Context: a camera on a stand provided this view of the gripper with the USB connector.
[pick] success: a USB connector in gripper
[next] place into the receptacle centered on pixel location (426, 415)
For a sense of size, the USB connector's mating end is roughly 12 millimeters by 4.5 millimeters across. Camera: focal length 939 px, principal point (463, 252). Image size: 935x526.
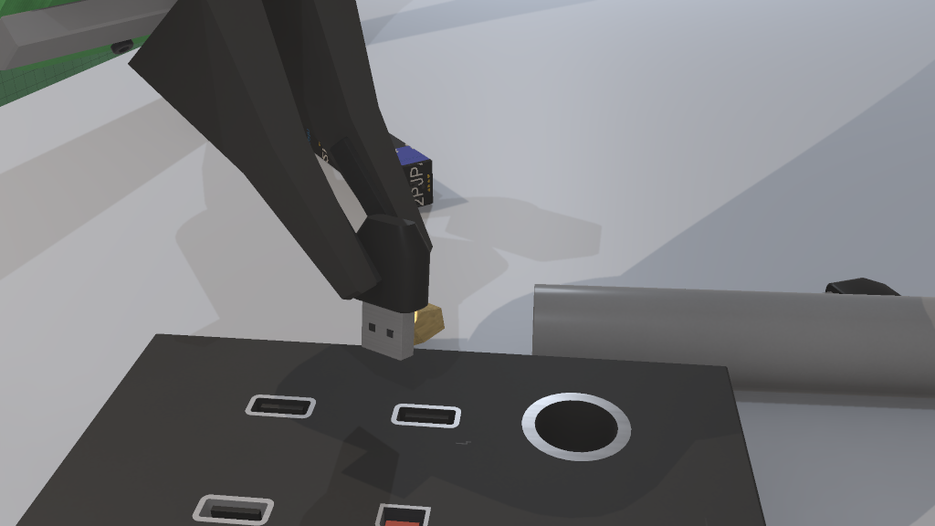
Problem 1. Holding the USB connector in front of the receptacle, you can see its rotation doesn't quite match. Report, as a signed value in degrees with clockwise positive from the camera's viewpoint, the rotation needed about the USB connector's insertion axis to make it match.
-31 degrees
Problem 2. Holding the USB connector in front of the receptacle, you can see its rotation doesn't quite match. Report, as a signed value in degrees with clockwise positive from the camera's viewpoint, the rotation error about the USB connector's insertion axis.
+31 degrees
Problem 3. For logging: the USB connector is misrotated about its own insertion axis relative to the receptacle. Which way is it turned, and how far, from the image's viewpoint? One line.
clockwise 31 degrees
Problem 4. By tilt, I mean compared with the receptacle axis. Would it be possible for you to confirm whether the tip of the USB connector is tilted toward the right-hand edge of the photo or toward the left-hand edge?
It is tilted toward the left-hand edge.
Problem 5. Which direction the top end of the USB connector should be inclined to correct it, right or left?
It should be inclined to the left.
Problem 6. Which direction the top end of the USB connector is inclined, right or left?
It is inclined to the right.
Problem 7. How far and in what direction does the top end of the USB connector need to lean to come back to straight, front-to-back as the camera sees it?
11° toward the camera
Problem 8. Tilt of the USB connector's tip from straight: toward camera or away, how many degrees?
Toward, 11°
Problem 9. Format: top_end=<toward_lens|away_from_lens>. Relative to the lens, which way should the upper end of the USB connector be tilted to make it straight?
top_end=toward_lens
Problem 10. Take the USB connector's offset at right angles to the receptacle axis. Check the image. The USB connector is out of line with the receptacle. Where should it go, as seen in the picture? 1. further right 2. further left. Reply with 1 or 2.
1
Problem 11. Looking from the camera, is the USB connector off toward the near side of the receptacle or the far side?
Far side
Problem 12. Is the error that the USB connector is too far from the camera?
Yes
